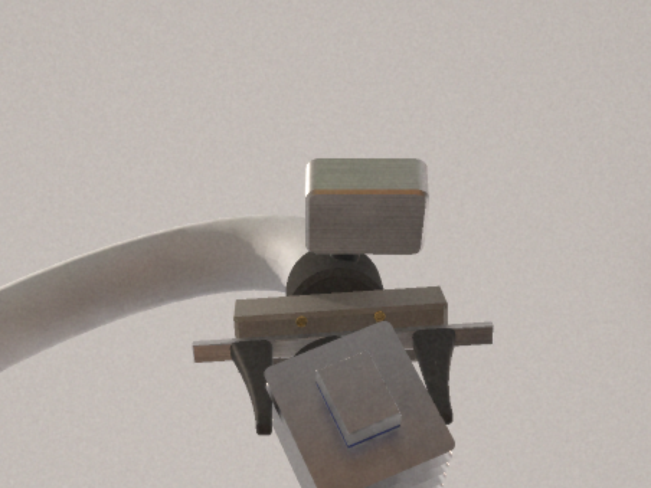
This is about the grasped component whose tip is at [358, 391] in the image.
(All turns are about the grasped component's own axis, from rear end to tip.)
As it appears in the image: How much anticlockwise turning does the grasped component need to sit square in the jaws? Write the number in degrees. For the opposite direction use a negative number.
-20.5
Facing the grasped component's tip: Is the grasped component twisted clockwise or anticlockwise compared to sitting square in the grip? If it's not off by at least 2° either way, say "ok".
Anticlockwise
